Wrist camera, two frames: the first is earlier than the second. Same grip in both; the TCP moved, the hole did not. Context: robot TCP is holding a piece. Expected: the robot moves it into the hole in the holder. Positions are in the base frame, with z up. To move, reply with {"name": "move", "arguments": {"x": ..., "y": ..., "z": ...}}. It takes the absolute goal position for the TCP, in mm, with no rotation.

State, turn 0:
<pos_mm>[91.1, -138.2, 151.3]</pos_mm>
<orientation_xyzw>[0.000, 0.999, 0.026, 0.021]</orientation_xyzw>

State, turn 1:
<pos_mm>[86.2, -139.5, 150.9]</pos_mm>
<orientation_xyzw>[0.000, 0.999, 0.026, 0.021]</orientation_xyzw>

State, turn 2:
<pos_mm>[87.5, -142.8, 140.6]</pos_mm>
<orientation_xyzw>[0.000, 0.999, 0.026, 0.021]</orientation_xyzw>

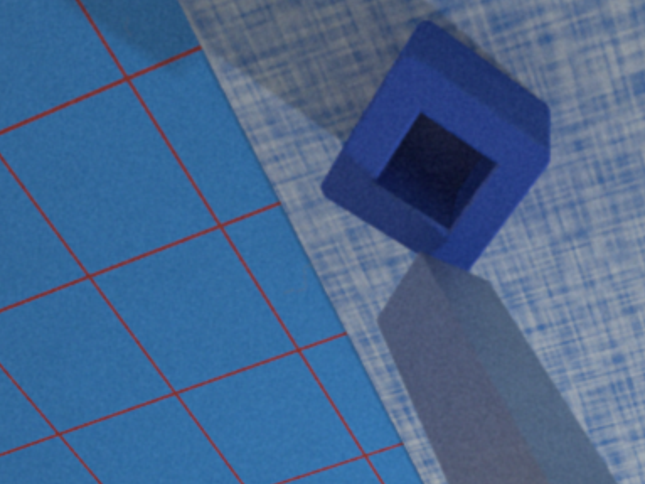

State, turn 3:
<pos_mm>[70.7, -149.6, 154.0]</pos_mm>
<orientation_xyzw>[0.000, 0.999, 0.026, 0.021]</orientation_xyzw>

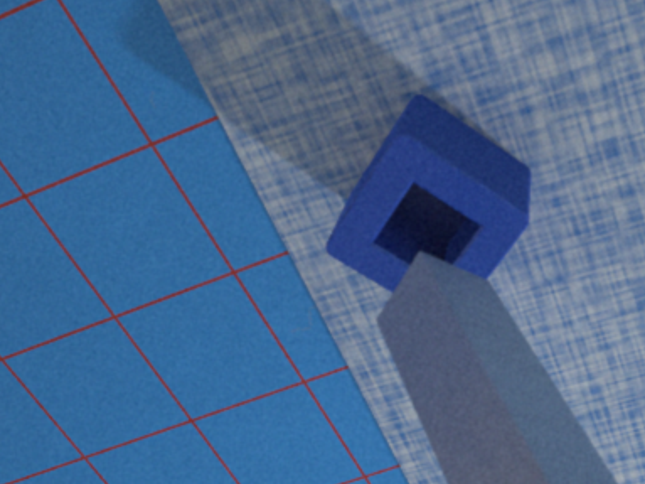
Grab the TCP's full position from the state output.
[70.7, -149.6, 154.0]

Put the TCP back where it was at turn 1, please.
{"name": "move", "arguments": {"x": 86.2, "y": -139.5, "z": 150.9}}

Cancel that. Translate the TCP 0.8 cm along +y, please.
{"name": "move", "arguments": {"x": 70.7, "y": -141.6, "z": 154.0}}

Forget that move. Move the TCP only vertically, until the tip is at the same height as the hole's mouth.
{"name": "move", "arguments": {"x": 70.7, "y": -149.6, "z": 132.0}}
